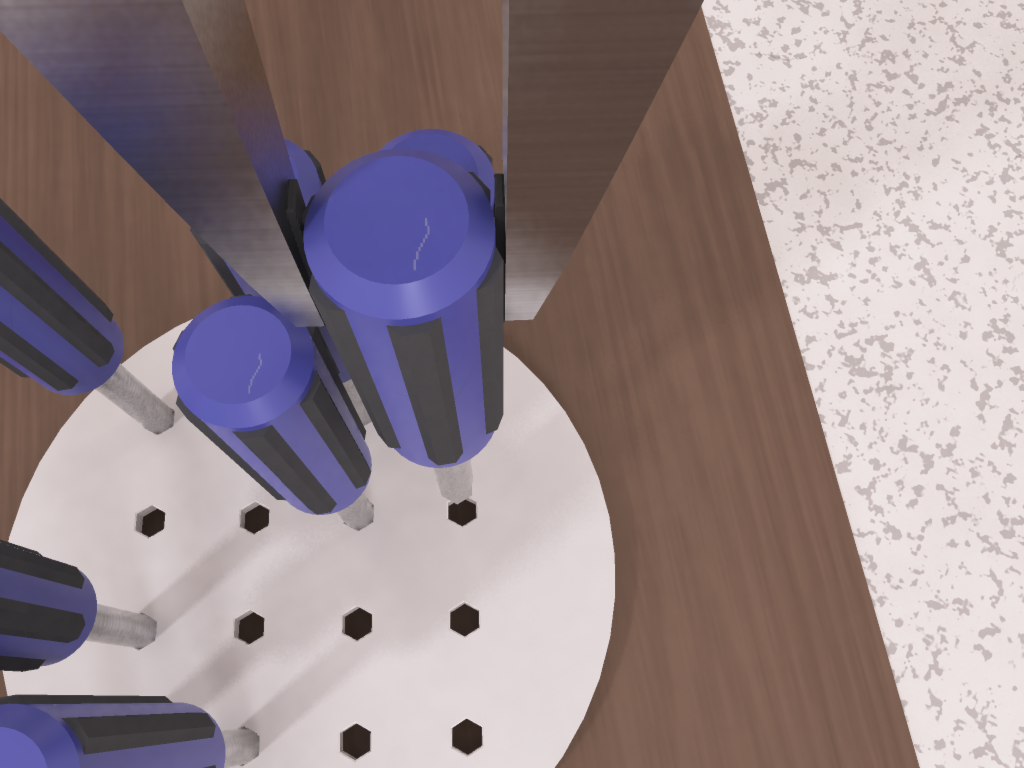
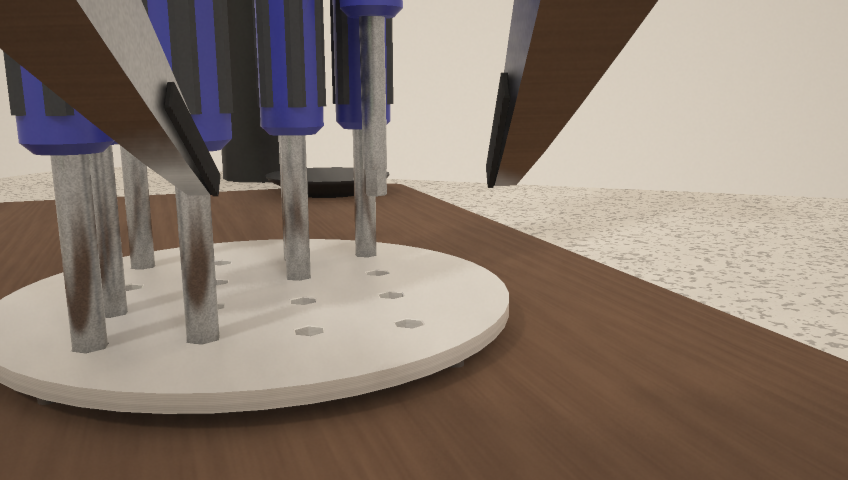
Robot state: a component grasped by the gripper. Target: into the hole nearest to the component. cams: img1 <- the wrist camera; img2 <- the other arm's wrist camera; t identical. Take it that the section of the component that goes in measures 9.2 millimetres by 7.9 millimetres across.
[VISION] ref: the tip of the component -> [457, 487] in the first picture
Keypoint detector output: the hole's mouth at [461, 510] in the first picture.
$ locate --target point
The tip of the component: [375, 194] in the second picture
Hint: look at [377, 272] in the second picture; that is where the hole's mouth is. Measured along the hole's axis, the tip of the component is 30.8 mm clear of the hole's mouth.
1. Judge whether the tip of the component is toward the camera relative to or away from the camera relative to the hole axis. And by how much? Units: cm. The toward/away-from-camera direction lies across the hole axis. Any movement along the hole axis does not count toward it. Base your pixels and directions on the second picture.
toward, 0.01 cm
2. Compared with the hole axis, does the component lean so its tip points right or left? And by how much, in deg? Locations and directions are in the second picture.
0 degrees
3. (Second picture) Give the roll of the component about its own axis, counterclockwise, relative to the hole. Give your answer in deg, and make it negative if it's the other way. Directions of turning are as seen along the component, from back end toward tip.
0
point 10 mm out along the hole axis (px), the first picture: [460, 503]
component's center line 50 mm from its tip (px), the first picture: [445, 436]
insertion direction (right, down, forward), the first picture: [-0.01, 0.32, 0.95]
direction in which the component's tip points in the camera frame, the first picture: [0.00, 0.32, 0.95]
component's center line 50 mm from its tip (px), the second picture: [372, 60]
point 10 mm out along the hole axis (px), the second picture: [376, 247]
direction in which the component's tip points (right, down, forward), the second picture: [0.01, 0.98, 0.21]
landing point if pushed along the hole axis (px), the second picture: [377, 272]
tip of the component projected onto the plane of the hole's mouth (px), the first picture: [461, 510]
